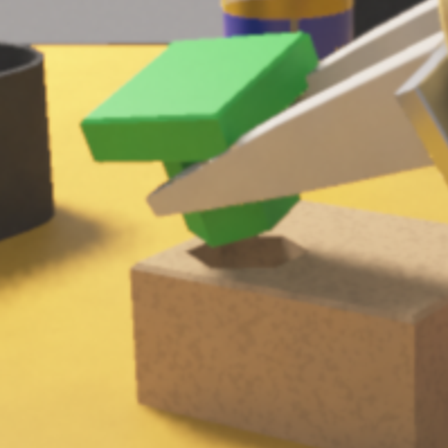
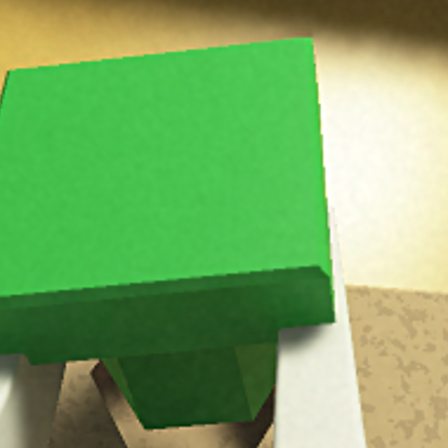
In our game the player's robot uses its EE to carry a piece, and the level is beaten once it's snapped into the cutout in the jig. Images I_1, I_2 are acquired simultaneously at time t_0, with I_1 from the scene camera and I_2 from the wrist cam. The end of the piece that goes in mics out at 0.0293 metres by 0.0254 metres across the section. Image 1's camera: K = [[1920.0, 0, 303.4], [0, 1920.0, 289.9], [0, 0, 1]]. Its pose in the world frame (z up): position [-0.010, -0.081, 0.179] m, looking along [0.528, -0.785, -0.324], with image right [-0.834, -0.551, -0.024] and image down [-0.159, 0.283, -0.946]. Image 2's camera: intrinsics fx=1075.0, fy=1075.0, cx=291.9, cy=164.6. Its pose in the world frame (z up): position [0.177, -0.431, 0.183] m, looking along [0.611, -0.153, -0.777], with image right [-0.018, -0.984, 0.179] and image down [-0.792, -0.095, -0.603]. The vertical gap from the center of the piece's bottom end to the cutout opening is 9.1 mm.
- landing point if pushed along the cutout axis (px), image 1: (245, 250)
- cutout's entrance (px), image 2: (194, 379)
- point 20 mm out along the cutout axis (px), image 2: (210, 312)
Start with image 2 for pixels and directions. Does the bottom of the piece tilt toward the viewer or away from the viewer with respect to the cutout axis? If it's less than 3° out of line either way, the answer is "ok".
toward
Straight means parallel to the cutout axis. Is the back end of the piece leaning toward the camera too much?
No
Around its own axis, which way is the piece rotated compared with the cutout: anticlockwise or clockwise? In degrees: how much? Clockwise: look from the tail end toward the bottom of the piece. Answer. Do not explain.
0°
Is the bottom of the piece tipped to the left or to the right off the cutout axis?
right
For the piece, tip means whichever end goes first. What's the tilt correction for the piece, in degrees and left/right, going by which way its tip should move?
18° left
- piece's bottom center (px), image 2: (201, 348)
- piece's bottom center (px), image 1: (244, 215)
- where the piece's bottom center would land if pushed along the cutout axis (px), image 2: (194, 377)
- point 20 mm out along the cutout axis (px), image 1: (244, 172)
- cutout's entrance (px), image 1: (247, 251)
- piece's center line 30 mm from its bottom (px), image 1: (204, 106)
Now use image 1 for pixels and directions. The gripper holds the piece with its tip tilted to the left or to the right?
The tip is tilted to the right.
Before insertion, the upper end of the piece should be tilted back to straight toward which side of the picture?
Right
